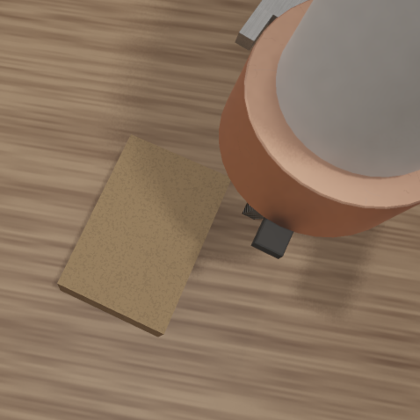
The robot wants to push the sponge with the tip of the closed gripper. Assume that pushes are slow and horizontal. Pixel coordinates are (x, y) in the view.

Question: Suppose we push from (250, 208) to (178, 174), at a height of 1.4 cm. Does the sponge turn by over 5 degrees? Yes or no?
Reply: Yes
